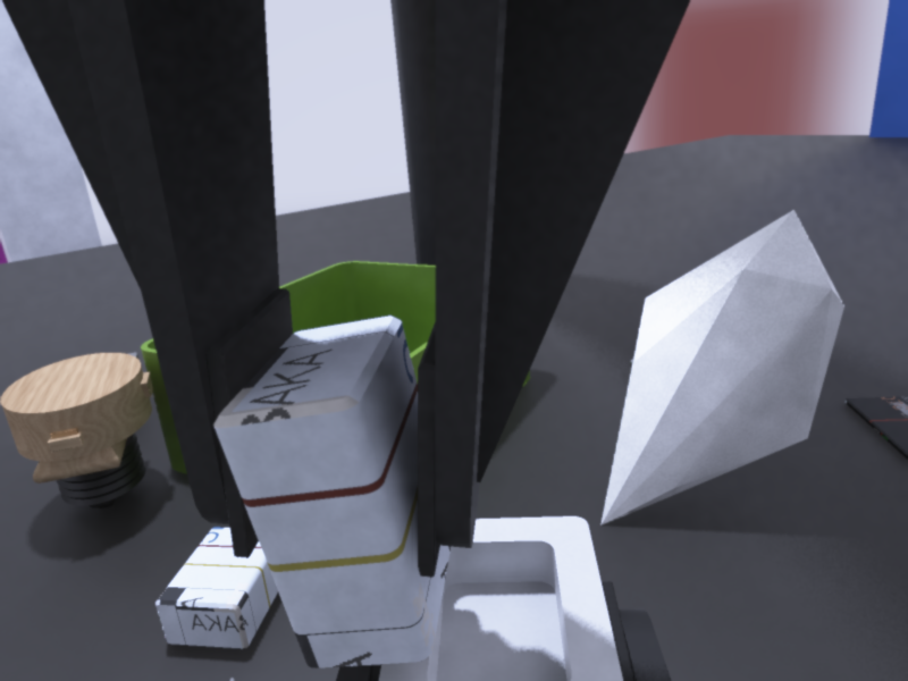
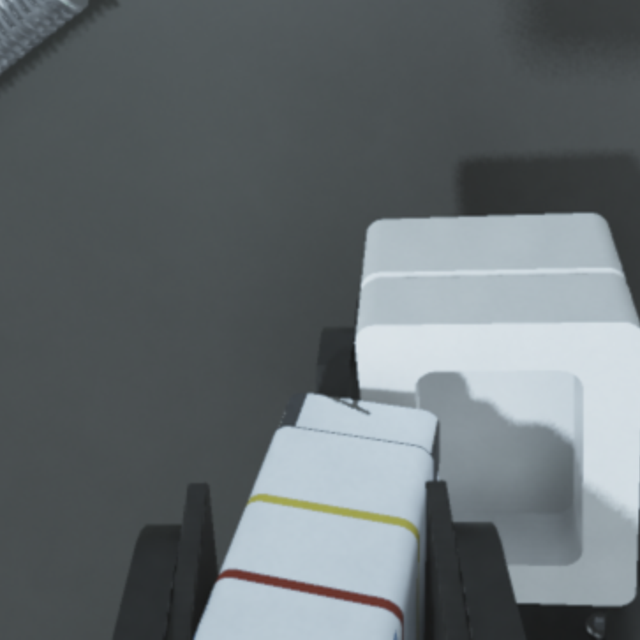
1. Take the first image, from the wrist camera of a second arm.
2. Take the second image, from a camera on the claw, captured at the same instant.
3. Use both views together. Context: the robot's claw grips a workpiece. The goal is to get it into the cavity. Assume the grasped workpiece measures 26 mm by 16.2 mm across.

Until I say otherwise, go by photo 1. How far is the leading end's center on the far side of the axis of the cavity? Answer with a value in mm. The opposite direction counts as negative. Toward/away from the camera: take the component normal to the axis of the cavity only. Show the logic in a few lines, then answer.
Photo 1: leading end at (389, 591), cavity at (497, 605)
Photo 2: leading end at (365, 490), cavity at (500, 472)
Let g be the gap along the axis, d the offset away from photo 1's camera, and s the offset to the right in photo 1
s ≈ -14.6 mm
In photo 1 it looks 2.3 mm out along the axis: 0.73 g + 0.68 d + 0.07 s = 2.3
In photo 2 it looks 1.6 mm out along the axis: 0.67 g - 0.74 d - 0.07 s = 1.6
Solving: g = 2.9 mm, d = 1.8 mm
=> 1.8
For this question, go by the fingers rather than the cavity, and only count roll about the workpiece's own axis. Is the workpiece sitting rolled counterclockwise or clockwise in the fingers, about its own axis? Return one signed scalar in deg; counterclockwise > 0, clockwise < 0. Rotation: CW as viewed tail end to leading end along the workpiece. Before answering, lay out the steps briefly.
Across its leading end, its midline runs from (340, 595) to (439, 587)
Square in the fingers, that would run from (339, 595) to (439, 587)
So it's rolled about 0°
=> 0
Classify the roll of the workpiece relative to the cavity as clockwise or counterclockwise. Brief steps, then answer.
Across its leading end, its midline runs from (340, 595) to (439, 587)
Matched to the cavity, that would run from (339, 598) to (440, 584)
So it's rolled about 4° clockwise
=> Clockwise
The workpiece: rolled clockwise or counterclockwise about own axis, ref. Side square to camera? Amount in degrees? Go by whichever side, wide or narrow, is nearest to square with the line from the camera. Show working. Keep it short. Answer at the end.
Across its leading end, its midline runs from (340, 595) to (439, 587)
Square to the camera, that would run from (338, 611) to (438, 572)
So it's rolled about 24° clockwise
=> Clockwise, 24°
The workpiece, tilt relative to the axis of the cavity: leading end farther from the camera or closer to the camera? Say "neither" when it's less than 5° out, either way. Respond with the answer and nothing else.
neither
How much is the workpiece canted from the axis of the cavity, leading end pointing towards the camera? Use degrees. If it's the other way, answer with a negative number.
1
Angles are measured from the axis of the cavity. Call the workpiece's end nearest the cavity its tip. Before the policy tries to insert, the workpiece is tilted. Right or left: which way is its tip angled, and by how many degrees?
Right, 8 degrees
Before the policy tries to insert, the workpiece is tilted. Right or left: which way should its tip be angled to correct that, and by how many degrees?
Left, 8 degrees
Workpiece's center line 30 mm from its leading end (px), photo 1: (328, 399)
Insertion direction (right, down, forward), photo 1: [0.08, 0.93, 0.36]
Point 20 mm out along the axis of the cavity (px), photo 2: (514, 626)
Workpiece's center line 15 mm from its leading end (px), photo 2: (336, 601)
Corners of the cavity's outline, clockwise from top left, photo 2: (413, 371), (583, 370), (582, 567), (427, 562)
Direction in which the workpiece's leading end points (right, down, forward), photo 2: [0.28, -0.40, 0.87]
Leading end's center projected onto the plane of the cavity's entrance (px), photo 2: (367, 471)
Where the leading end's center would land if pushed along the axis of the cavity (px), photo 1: (391, 608)
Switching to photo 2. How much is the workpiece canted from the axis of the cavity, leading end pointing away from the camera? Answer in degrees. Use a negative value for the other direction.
-1
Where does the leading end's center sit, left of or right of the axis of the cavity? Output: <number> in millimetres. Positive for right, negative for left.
-14.7
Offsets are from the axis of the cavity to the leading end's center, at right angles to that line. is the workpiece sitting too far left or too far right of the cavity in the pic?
too far left
